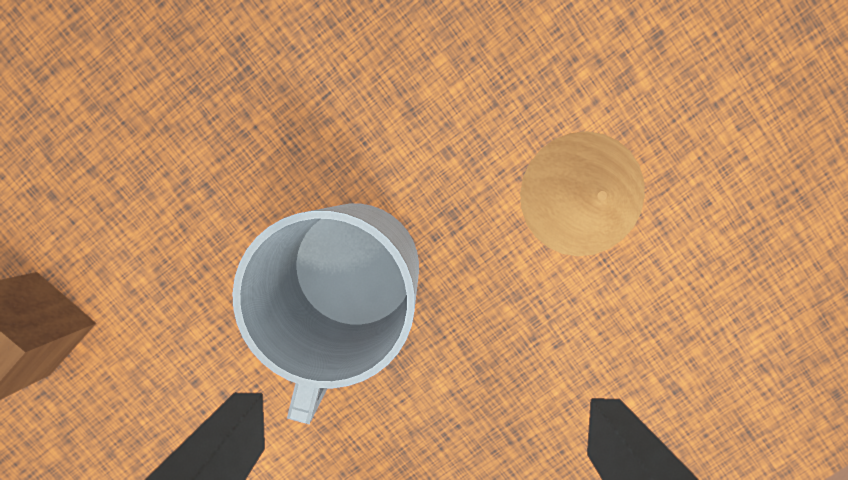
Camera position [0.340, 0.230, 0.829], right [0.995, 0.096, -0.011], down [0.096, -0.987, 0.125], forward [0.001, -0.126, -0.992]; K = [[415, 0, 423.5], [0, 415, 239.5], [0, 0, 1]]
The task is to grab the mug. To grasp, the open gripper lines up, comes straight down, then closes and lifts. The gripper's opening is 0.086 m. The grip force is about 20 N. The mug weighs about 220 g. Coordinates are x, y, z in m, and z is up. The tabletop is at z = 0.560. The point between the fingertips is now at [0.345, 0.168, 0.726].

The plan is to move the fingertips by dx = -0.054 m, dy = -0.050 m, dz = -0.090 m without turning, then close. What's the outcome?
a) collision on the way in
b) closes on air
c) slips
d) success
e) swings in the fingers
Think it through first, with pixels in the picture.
Open fingertips: [223, 403] and [396, 406]
Their height above the table: 0.076 m
Way in: clear.
Between the pads: nothing. They close 0.002 m short of it.
Answer: b
